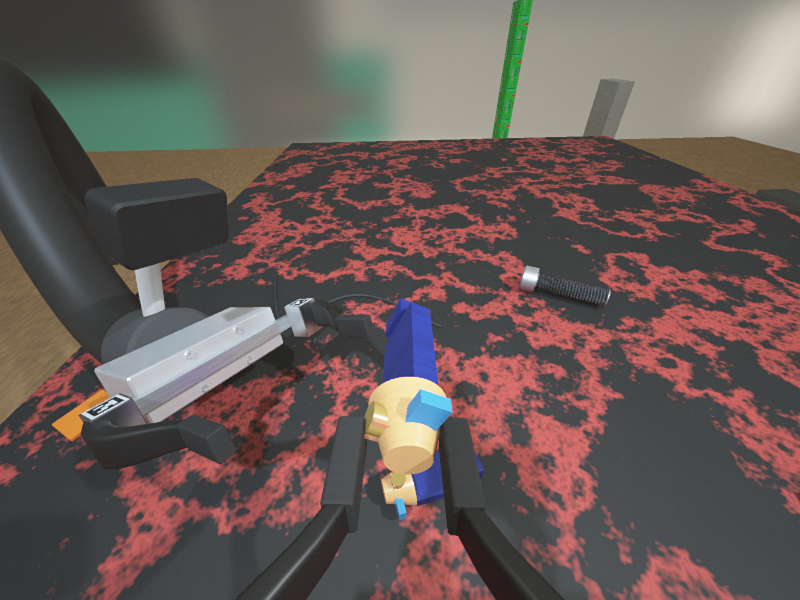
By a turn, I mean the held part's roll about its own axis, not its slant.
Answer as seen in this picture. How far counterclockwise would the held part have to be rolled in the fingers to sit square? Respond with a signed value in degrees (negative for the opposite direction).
+26
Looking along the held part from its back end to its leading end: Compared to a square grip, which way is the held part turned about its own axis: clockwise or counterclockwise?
clockwise
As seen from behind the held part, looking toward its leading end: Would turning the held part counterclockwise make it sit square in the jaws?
yes
